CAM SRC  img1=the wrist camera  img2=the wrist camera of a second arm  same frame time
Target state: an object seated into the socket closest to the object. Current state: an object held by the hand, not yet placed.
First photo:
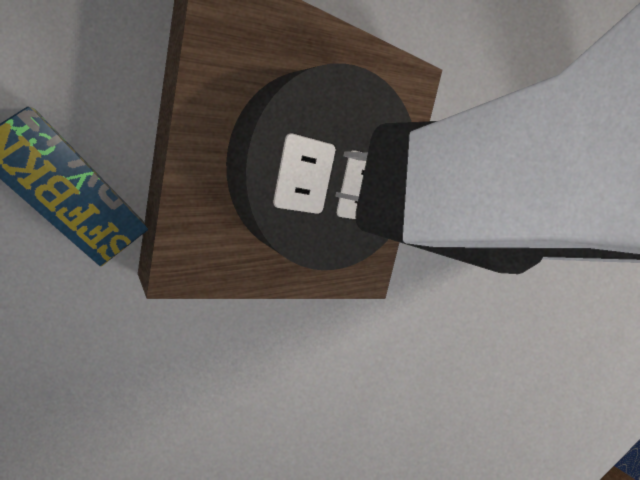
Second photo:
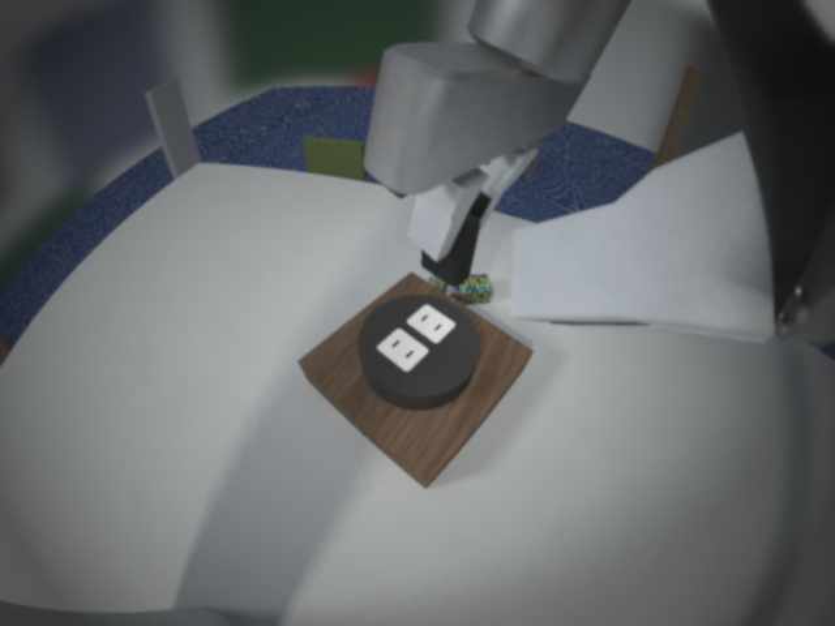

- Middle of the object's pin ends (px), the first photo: (346, 175)
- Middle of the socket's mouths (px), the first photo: (305, 175)
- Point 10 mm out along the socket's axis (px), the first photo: (318, 178)
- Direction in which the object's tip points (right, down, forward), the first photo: [-0.55, -0.22, 0.81]
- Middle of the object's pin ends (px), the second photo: (442, 288)
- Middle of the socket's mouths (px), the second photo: (431, 322)
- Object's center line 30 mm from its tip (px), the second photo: (447, 255)
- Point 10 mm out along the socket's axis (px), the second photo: (432, 314)
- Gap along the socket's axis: 34.8 mm
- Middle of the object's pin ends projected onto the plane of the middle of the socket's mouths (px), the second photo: (438, 320)
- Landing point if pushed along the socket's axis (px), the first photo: (296, 165)

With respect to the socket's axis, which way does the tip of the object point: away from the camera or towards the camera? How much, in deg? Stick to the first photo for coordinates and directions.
Towards, 2°

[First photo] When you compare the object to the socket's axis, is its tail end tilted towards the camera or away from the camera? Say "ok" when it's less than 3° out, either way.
ok

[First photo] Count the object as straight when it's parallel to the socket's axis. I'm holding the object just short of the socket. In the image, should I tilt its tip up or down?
Up

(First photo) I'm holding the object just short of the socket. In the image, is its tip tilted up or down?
Down

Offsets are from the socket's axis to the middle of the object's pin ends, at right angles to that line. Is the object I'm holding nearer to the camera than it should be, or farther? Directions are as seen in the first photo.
It's nearer than it should be.

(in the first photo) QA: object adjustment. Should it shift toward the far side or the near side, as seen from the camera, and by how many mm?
Far side, 4.9 mm

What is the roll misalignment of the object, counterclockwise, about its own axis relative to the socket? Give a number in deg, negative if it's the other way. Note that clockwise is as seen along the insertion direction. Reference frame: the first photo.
-1

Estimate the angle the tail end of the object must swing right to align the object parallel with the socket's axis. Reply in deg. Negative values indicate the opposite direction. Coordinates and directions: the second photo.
-1
